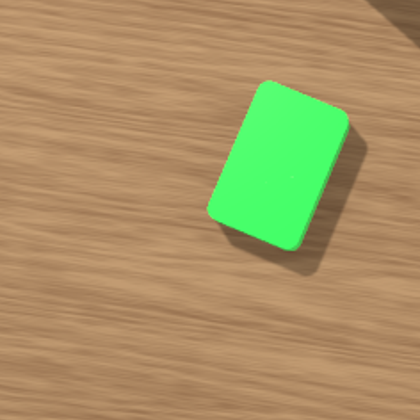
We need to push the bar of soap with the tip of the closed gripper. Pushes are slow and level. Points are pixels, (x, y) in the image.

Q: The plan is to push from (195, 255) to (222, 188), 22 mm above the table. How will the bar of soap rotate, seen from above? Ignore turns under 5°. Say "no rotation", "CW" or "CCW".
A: CW
